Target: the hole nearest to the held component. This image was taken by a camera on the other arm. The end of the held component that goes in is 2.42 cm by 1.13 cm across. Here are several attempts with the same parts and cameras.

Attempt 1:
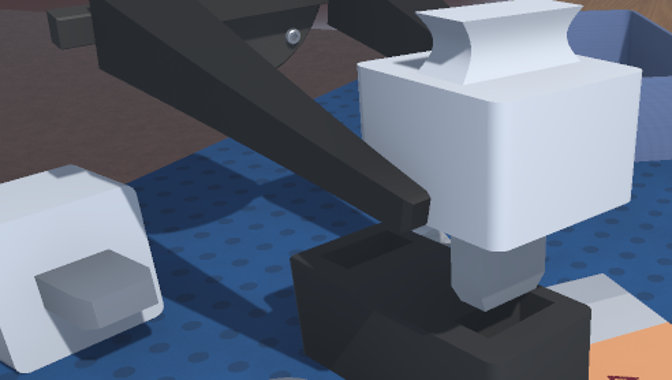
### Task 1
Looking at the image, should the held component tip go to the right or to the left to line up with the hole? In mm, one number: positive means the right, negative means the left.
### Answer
+1.7

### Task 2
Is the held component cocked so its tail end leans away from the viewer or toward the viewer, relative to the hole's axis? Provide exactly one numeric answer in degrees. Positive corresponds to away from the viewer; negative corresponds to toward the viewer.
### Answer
+2

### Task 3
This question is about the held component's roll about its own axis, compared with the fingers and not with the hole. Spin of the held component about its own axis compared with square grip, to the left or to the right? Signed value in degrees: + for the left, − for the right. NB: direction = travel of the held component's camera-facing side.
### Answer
0

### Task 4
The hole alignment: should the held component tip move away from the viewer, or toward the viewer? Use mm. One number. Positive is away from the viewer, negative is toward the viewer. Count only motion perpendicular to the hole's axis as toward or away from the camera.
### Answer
+2.5

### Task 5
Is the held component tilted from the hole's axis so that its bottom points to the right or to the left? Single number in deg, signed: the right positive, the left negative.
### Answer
-2
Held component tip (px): (498, 294)
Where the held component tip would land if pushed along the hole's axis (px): (499, 316)

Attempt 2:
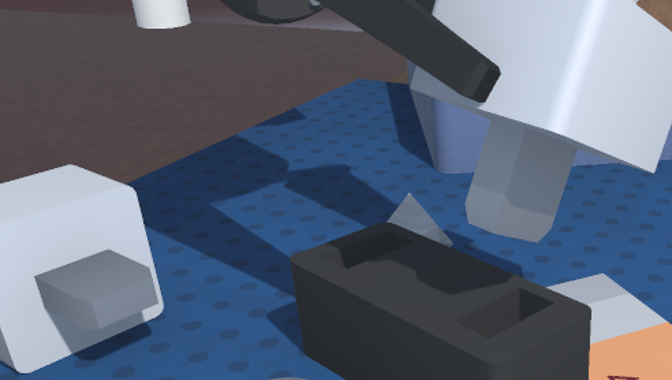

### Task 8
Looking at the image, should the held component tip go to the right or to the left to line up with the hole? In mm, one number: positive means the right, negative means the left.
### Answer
0.0

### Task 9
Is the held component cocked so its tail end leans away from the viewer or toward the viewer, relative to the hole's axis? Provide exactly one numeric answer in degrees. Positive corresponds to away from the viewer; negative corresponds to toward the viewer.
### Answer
+19

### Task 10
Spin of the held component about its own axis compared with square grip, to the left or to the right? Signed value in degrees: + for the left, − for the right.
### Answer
+3

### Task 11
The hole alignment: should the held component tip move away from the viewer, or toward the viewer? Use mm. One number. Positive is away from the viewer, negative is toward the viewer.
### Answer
-0.2

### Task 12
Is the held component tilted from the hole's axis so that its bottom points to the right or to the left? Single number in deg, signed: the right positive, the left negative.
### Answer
-19
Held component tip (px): (504, 233)
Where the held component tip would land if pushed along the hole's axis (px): (505, 311)
